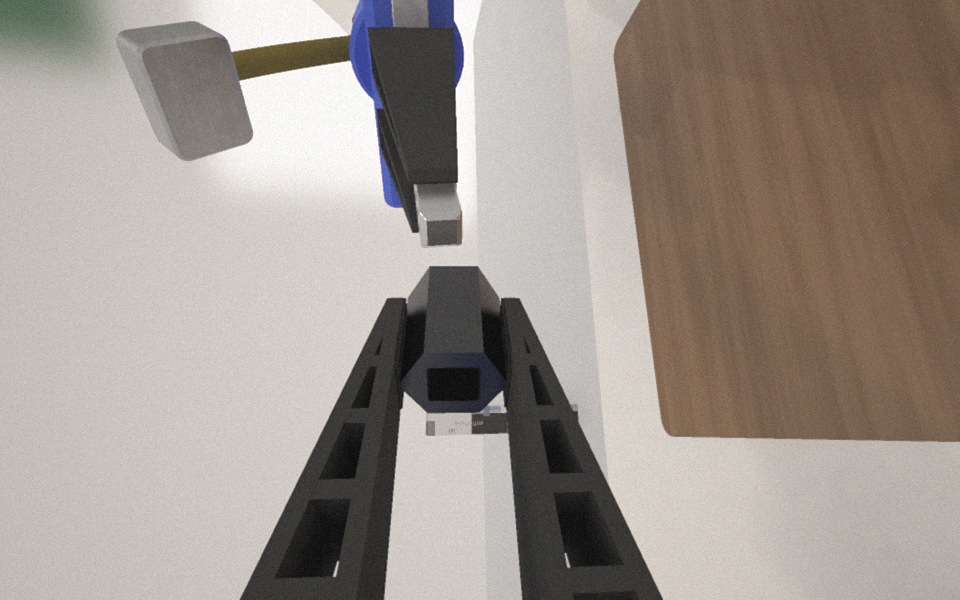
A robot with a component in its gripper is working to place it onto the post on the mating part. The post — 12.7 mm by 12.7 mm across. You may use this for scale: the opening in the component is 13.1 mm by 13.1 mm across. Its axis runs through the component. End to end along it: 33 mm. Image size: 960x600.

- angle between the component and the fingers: 0°
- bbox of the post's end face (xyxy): [423, 216, 459, 248]
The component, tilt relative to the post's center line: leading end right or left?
right
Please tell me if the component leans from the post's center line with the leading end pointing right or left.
right
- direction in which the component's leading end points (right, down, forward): [-0.05, -0.66, 0.75]
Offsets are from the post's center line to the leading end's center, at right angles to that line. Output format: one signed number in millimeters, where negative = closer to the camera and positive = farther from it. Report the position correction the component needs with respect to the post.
-15.3
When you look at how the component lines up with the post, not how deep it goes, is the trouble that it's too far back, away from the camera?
Yes
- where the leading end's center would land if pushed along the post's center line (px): [449, 272]
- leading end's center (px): [453, 296]
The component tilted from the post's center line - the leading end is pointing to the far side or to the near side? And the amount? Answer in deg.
1° to the far side
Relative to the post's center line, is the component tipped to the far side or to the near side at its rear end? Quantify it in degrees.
1° to the near side
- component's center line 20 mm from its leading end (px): [453, 346]
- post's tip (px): [442, 233]
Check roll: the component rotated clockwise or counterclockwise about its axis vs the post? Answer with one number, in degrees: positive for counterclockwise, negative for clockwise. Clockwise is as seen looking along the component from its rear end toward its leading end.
0
